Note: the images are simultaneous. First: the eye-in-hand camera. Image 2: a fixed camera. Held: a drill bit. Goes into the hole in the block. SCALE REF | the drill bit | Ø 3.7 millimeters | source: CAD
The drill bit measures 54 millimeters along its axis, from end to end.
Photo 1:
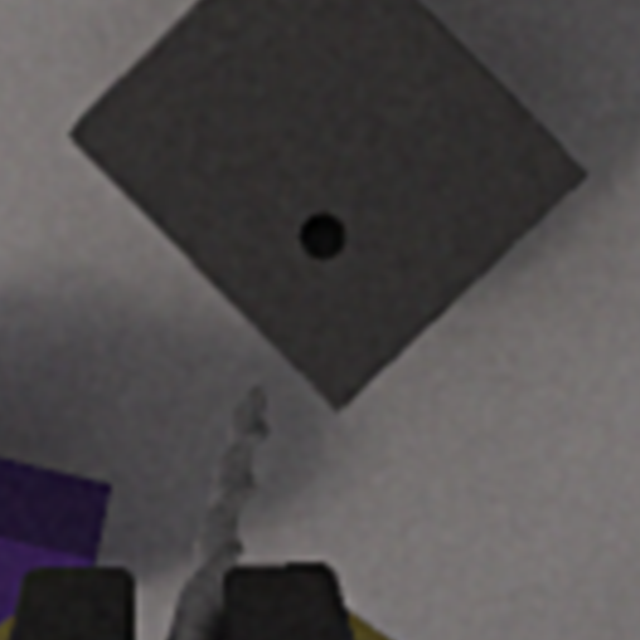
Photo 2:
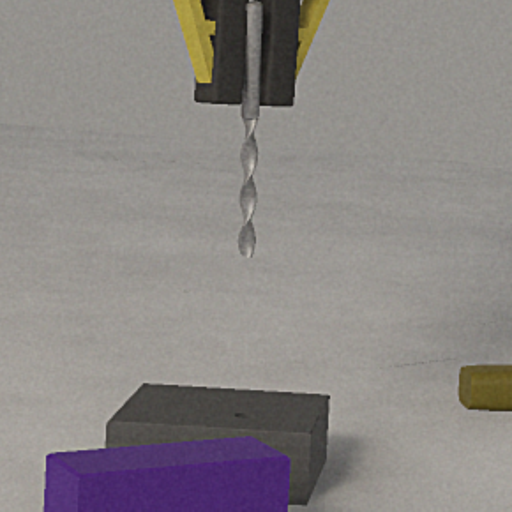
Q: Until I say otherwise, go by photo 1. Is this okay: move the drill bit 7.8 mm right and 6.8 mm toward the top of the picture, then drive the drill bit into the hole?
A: Not yet. Swing the drill bit's back end 7° right and 7° toward the top of the picture, pivoting on its leading end. Then make that move, and slide it straight in.
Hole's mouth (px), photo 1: (323, 236)
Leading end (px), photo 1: (256, 406)
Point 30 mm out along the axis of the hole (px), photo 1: (342, 310)
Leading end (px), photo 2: (246, 254)
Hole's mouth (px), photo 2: (246, 415)
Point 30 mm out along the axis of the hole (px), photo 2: (254, 275)
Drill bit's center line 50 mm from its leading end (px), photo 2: (252, 19)
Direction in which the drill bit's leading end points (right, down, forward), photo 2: [-0.06, 0.97, 0.22]
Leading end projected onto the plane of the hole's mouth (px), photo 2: (236, 426)
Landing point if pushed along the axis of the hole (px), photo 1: (251, 298)
